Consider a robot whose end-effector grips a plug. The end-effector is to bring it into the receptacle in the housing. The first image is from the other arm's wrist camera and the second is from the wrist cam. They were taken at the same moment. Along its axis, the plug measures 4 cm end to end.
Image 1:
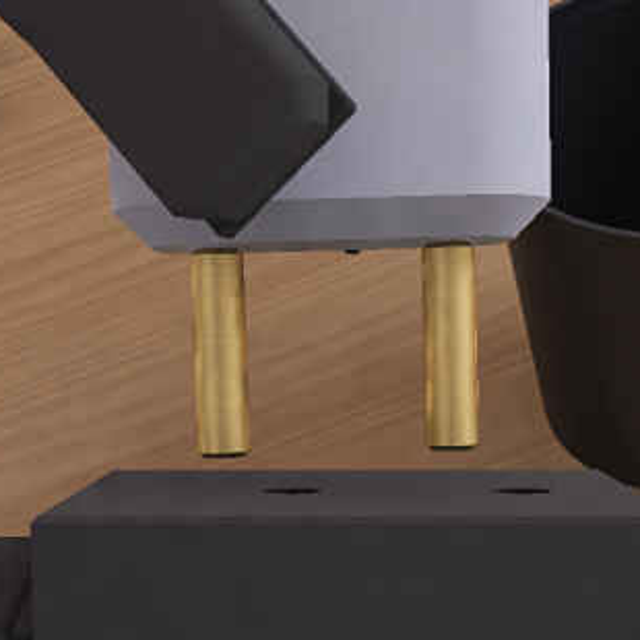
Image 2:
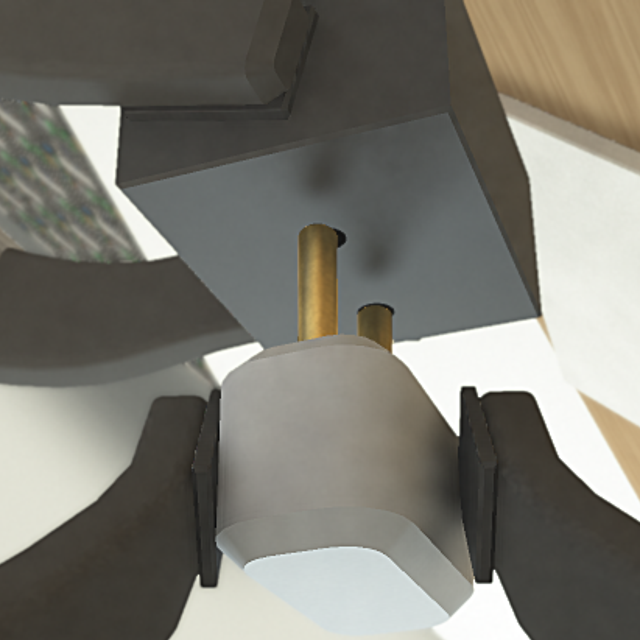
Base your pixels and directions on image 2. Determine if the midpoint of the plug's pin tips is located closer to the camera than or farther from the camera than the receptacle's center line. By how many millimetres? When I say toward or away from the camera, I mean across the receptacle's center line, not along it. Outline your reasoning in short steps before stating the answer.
Image 2: tip at (347, 274), receptacle at (352, 277)
Image 1: tip at (338, 453), receptacle at (406, 491)
Let g be the gap along the axis, d the offset away from image 2's camera, and s the offset to the right in image 2
s ≈ -0.5 mm
In image 2 it looks -0.4 mm out along the axis: 0.86 g + 0.51 d = -0.4
In image 1 it looks -5.7 mm across the axis (right is positive): 0.96 d + 0.29 s = -5.7
Solving: g = 3.0 mm, d = -5.8 mm
Answer: Closer, 5.8 mm
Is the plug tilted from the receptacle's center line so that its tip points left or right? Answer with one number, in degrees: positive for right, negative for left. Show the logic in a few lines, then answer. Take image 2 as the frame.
Tip at (347, 274)
30 mm back along its center line: (351, 505)
If it were straight, that would be at (351, 508)
The difference has a component of 0.2 px left
At about 9.1 px/mm, that's 0.2 / 9.1 = 0.0 mm
Its rear end leans asin(0.0 / 30) = 0° that way
Answer: 0
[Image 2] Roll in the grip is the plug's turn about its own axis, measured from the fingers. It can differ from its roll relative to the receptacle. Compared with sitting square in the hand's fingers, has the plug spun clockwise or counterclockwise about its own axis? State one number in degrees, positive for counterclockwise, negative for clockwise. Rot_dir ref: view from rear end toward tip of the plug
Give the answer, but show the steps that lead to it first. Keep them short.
Across its tip, its midline runs from (331, 277) to (363, 270)
Square in the fingers, that would run from (330, 274) to (364, 273)
So it's rolled about 21° counterclockwise
Answer: 21
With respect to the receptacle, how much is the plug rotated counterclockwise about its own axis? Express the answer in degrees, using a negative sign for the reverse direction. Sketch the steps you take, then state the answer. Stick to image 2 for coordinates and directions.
Across its tip, its midline runs from (331, 277) to (363, 270)
Matched to the receptacle, that would run from (331, 277) to (364, 270)
So it's rolled about 2° counterclockwise
Answer: 2
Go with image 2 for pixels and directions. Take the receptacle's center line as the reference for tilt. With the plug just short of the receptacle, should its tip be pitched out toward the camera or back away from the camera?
Out toward the camera
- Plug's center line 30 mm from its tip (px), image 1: (327, 82)
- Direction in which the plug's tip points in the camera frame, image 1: [0.03, 0.99, 0.13]
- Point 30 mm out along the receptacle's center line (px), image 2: (356, 501)
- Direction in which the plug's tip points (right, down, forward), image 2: [-0.01, -0.90, 0.44]
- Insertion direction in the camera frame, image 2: [-0.01, -0.91, 0.41]
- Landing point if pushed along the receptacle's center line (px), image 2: (347, 252)
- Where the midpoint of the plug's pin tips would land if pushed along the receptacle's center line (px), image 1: (338, 489)
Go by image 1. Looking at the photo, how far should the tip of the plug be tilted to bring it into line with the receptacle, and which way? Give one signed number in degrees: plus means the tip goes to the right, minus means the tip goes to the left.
-2°
